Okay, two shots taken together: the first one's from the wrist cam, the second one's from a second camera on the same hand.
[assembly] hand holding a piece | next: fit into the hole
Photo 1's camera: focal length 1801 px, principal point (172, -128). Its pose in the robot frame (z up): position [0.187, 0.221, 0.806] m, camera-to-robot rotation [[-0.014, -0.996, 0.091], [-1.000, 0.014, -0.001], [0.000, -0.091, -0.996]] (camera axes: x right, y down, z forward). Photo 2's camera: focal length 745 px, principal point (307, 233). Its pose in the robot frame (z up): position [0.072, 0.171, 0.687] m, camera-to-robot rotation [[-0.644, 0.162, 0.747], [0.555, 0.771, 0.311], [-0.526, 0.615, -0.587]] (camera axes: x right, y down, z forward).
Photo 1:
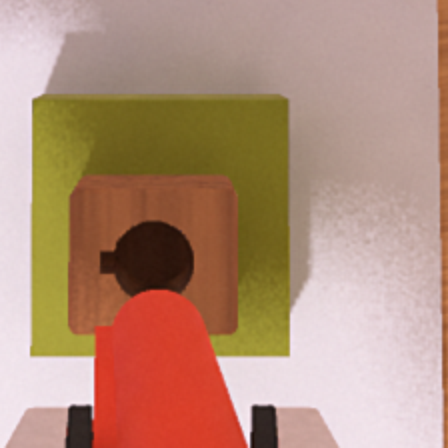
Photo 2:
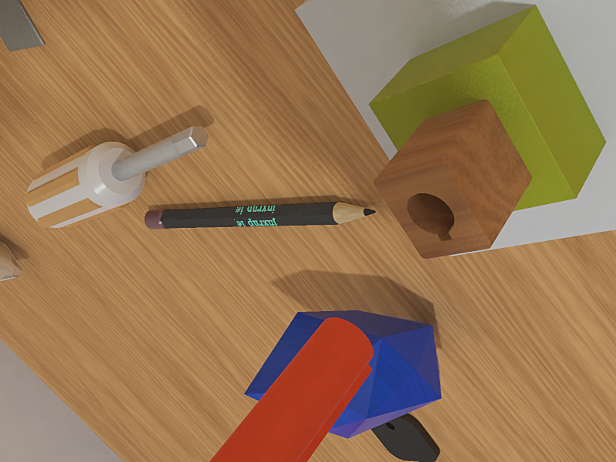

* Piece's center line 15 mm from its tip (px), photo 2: (293, 410)
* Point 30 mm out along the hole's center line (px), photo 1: (150, 299)
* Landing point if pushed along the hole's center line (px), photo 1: (160, 288)
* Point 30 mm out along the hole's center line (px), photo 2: (351, 325)
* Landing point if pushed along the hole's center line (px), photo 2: (440, 208)
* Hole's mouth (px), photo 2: (430, 214)
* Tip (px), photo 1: (158, 338)
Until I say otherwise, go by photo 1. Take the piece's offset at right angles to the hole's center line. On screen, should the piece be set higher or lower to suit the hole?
higher
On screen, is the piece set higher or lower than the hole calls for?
lower
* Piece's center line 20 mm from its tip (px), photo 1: (165, 377)
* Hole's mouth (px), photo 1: (153, 262)
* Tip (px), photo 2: (347, 340)
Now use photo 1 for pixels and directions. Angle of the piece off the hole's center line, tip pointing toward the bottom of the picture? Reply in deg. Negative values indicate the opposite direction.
0
